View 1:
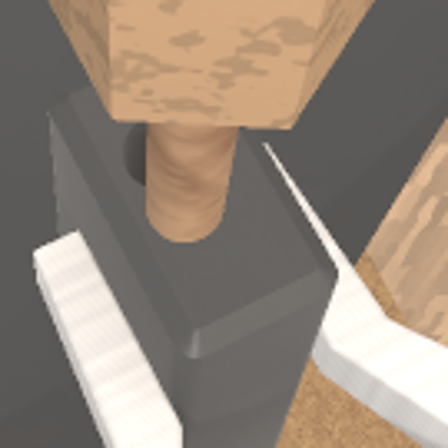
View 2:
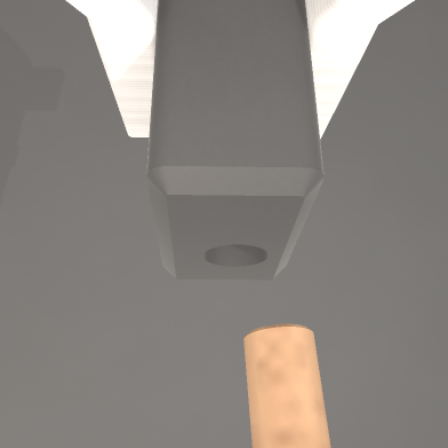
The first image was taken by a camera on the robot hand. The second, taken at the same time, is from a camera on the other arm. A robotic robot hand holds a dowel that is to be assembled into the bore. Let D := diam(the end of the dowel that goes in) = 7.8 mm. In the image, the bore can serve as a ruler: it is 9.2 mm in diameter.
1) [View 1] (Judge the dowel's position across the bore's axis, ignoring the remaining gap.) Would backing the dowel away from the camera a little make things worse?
No

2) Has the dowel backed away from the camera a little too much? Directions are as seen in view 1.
No

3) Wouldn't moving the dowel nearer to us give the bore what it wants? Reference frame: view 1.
No

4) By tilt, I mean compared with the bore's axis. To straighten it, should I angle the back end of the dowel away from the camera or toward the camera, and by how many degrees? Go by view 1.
Away from the camera, 5 degrees

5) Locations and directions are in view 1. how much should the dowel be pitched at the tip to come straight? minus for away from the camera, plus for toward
+5°

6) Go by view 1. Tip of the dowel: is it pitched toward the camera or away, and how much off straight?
Away, 5°

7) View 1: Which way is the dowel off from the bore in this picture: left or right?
right

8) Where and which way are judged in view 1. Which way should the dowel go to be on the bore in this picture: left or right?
left

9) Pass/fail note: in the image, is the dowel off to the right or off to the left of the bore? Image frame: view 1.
Off to the right
